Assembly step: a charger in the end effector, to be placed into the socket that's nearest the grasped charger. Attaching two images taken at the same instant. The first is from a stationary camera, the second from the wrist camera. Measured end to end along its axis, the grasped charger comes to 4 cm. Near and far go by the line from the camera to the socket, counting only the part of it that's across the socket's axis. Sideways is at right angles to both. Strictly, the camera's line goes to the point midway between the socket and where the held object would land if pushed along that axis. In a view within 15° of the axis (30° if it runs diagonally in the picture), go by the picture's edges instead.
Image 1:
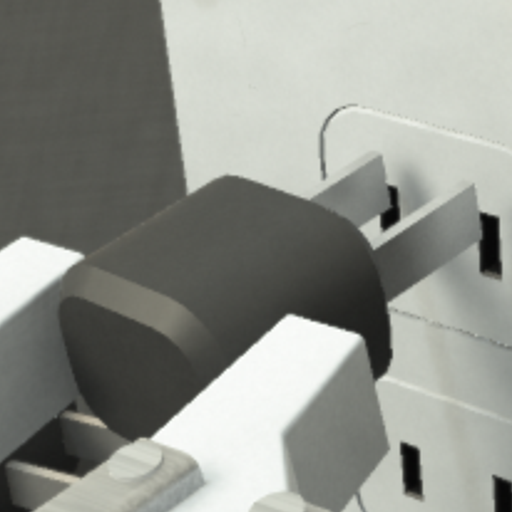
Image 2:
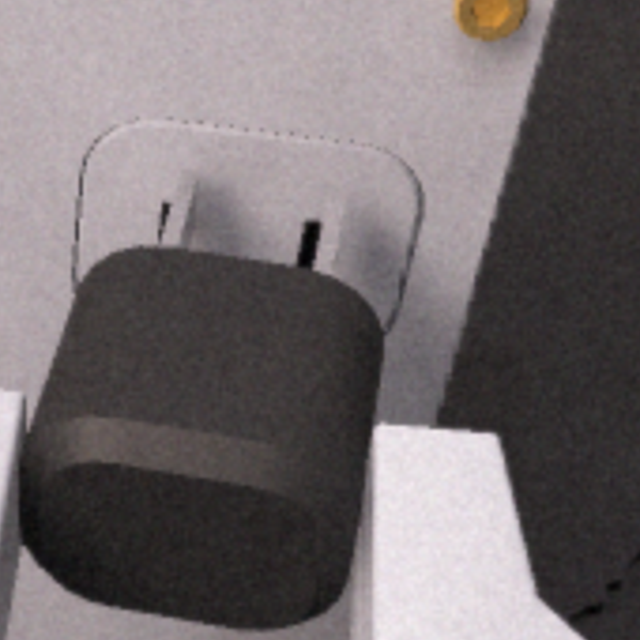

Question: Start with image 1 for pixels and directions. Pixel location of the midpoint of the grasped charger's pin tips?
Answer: (428, 191)
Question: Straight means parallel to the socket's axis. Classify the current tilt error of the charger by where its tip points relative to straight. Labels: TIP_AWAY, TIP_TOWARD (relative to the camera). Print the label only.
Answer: TIP_TOWARD
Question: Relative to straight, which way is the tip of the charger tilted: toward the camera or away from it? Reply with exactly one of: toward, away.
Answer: toward
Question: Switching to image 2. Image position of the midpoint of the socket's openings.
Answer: (243, 246)
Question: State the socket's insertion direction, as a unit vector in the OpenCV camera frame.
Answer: [0.08, -0.69, 0.72]
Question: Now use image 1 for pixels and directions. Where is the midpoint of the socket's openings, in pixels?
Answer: (439, 230)
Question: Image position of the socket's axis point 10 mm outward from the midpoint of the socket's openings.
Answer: (380, 273)
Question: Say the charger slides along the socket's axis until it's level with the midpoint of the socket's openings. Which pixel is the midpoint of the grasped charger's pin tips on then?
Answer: (442, 182)
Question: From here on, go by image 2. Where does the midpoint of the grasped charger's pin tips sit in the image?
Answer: (261, 208)
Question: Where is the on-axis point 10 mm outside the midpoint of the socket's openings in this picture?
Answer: (239, 315)
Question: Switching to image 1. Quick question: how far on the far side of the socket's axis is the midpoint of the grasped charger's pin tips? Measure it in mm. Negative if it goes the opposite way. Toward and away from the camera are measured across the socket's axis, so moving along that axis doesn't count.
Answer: -4.6
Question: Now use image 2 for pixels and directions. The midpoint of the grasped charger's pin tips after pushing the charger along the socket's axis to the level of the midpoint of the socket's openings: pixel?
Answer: (262, 193)
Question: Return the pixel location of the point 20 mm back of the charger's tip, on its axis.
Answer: (223, 362)
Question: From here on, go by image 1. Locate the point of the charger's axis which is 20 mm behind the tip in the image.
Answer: (288, 283)
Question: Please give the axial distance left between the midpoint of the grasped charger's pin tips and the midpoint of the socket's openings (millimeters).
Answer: 2.3
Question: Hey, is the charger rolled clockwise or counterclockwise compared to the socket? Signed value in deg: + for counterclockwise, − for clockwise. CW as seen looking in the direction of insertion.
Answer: 3
